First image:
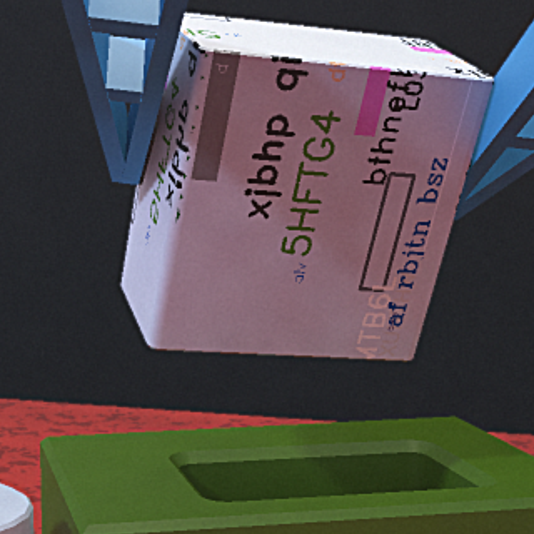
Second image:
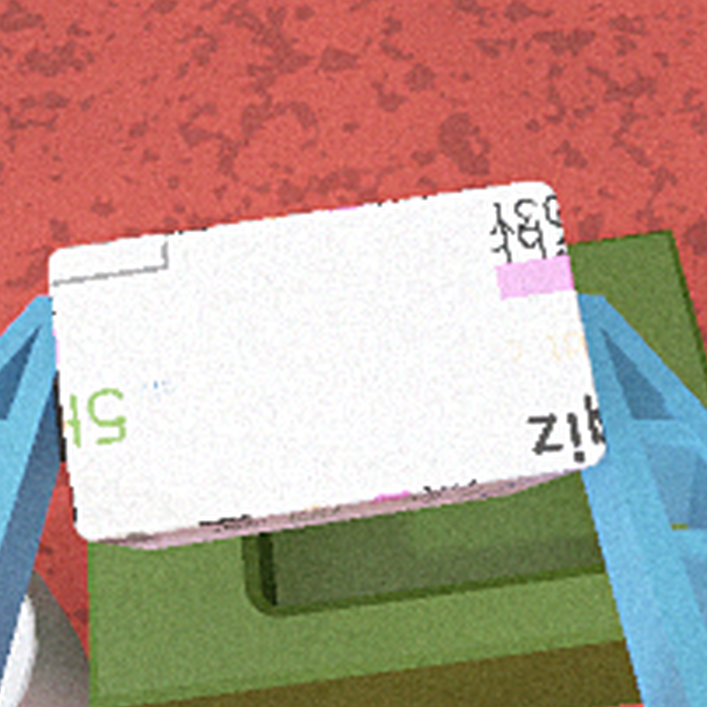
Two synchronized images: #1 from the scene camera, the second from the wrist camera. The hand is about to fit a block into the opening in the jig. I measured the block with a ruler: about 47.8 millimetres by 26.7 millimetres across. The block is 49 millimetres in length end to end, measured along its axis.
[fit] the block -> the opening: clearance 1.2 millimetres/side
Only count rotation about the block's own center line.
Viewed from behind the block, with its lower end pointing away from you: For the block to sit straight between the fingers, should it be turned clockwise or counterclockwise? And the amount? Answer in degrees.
9 deg clockwise
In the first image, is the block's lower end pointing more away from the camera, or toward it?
away
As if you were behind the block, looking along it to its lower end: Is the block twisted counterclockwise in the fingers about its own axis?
yes
